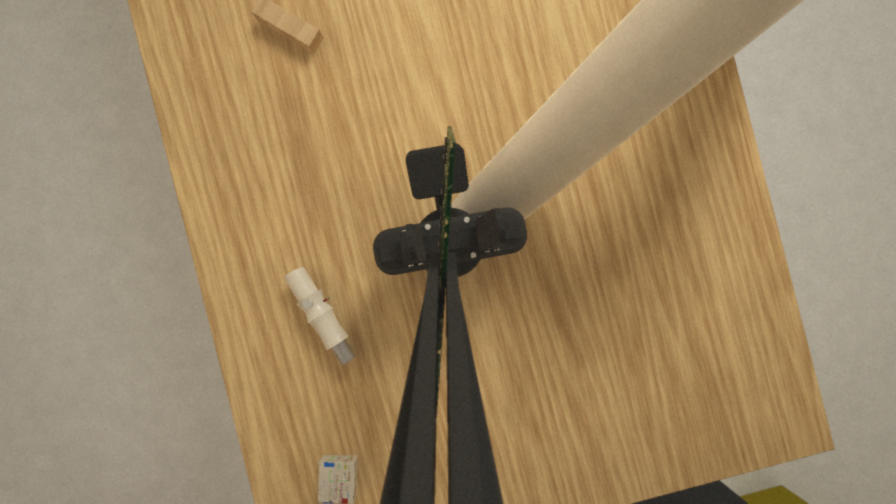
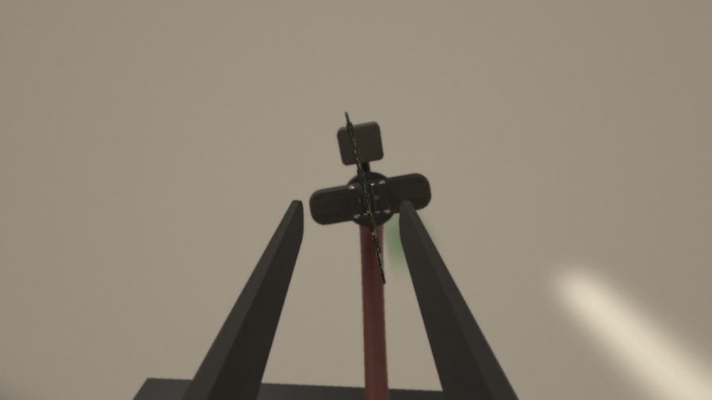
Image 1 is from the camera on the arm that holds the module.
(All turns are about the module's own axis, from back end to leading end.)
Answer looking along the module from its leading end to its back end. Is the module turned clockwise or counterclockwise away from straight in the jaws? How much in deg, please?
3.1° counterclockwise
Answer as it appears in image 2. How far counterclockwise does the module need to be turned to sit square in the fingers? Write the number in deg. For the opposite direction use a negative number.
-3.1
